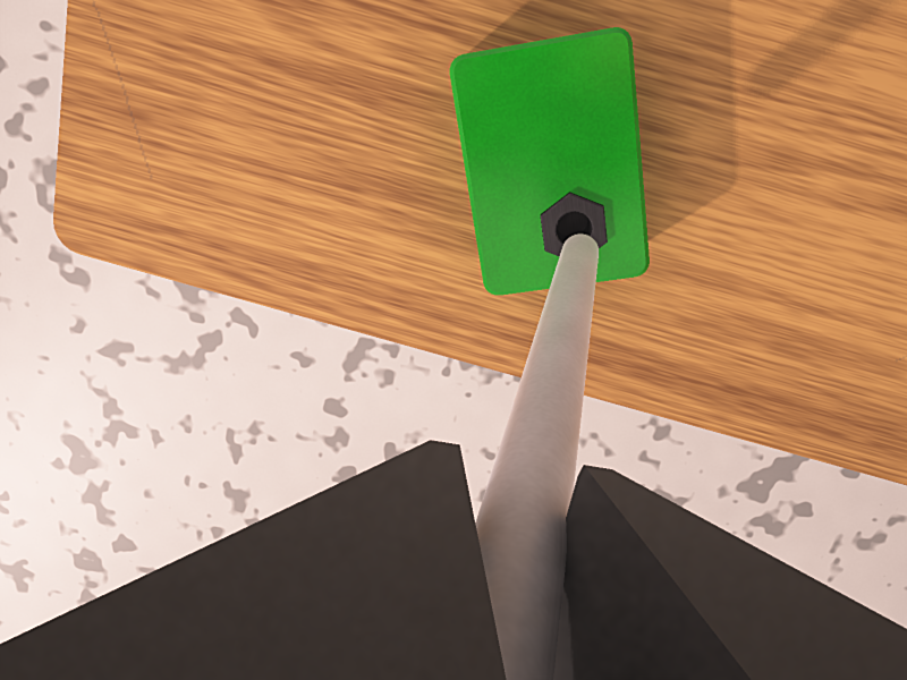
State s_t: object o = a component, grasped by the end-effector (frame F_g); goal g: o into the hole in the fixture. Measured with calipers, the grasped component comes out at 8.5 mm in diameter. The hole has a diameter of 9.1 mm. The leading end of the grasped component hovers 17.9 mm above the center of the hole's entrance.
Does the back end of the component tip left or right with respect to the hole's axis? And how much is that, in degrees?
Left, 7°
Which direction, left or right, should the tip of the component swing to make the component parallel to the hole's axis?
Left
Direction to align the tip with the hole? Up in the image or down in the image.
Up
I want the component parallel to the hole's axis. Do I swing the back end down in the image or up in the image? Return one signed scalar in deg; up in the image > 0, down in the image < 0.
-1
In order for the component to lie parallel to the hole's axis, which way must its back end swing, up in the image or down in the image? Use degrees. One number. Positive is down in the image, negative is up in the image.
1
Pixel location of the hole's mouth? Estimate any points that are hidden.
(574, 229)
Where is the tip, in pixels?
(580, 252)
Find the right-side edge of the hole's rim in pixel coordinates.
(592, 229)
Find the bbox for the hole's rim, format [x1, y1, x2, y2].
[556, 211, 592, 246]
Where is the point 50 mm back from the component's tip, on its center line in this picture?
(566, 319)
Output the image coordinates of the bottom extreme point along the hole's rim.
(573, 246)
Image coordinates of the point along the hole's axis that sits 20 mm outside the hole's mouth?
(580, 249)
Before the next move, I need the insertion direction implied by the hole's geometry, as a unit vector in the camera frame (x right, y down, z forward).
[0.07, -0.35, 0.93]
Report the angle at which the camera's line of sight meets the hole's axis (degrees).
14°
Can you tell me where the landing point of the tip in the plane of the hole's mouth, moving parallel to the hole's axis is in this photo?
(574, 234)
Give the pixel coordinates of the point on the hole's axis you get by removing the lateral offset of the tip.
(580, 246)
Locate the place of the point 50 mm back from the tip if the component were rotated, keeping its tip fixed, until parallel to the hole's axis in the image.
(604, 326)
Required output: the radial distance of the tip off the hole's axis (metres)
0.001 m
